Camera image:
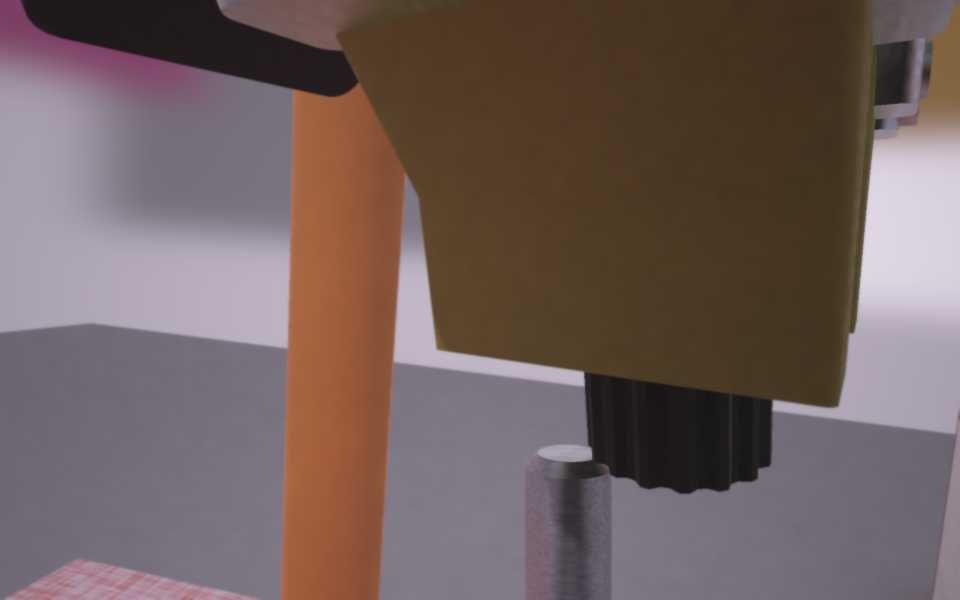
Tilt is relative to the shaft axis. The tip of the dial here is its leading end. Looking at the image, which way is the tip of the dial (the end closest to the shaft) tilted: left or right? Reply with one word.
right
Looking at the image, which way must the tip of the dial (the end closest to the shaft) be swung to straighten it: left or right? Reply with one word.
left
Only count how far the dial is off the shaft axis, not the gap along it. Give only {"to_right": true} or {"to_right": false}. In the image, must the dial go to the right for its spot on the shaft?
{"to_right": false}
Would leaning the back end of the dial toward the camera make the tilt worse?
Yes
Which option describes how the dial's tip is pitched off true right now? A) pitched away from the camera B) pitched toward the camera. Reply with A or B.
A
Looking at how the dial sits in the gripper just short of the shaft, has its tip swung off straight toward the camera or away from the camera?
Its tip has swung 14° away from the camera.
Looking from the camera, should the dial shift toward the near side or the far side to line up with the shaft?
Far side
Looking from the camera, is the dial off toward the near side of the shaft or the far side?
Near side
